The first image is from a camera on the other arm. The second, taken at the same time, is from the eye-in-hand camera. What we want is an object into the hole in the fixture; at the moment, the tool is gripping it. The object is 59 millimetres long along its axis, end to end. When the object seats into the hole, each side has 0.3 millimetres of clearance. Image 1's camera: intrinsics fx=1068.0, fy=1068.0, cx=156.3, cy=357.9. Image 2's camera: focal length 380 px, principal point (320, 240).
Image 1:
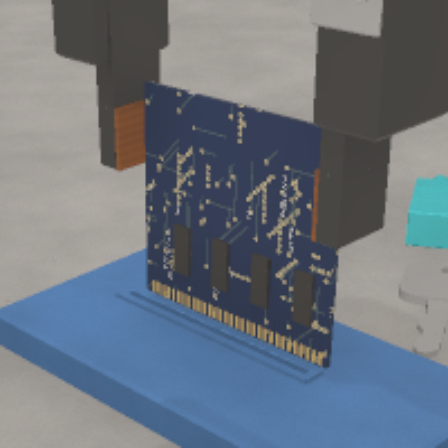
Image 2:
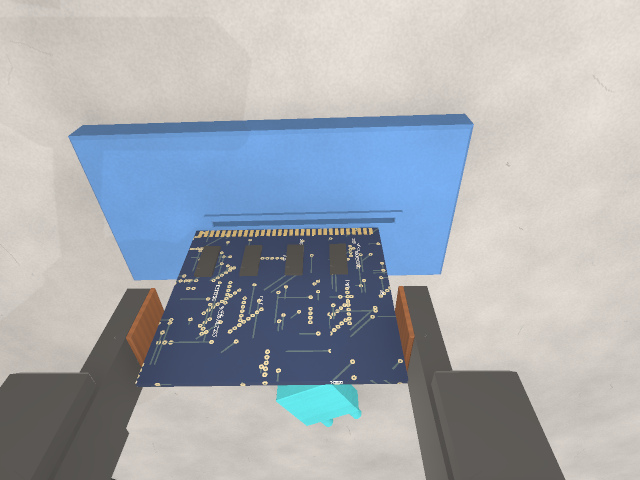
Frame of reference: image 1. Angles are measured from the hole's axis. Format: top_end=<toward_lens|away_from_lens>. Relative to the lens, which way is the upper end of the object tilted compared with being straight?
top_end=away_from_lens
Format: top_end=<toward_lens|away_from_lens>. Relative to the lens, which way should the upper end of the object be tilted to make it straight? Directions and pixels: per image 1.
top_end=toward_lens
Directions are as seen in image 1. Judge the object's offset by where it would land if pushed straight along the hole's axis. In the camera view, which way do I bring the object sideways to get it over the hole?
To the left
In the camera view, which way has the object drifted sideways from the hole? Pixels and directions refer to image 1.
To the right
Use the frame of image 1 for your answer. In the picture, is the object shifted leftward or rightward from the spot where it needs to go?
It's shifted rightward.
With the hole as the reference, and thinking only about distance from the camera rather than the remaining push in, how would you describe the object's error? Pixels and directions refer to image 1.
Closer to the camera than the target
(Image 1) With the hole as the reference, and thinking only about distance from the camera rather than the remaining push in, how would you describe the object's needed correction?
Further from the camera
